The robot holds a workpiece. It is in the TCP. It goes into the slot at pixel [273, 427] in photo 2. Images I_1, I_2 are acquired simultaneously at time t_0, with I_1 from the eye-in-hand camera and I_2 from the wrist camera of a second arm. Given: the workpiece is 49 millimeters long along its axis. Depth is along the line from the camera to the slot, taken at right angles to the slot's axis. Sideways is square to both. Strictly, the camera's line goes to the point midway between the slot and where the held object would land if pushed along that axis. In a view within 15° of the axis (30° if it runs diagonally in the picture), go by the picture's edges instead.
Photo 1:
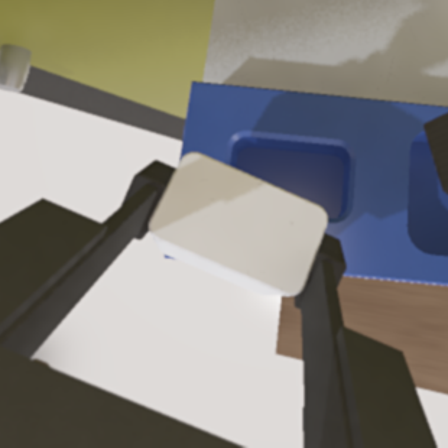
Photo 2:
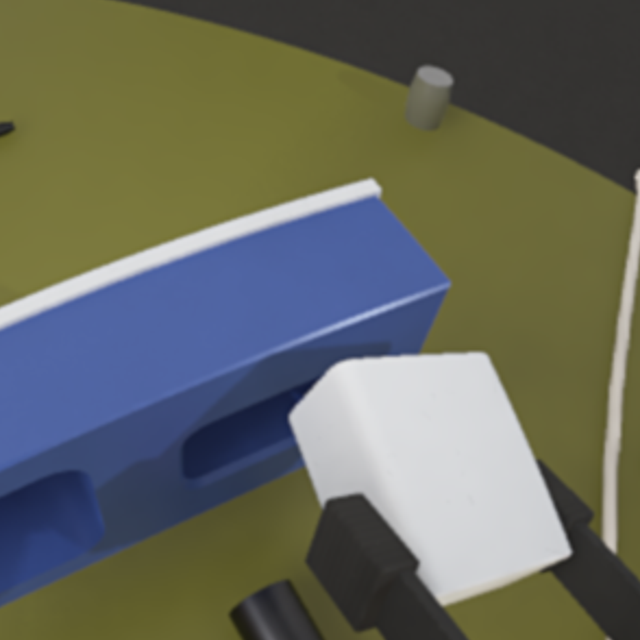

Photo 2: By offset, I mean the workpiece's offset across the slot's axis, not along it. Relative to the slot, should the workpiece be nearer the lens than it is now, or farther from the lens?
Farther
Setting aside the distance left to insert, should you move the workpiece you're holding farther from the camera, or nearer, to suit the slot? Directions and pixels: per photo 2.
Farther
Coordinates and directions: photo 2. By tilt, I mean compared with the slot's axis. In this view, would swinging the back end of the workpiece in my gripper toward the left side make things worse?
Yes
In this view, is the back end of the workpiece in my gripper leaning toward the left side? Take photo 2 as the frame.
Yes
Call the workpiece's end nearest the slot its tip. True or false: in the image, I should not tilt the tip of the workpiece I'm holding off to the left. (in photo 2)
False
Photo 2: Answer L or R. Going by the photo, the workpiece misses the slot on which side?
R
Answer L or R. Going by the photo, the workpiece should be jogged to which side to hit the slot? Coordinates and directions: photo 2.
L
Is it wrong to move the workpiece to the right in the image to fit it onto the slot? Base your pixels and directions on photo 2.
Yes
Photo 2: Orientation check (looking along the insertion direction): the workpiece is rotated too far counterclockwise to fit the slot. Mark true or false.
False
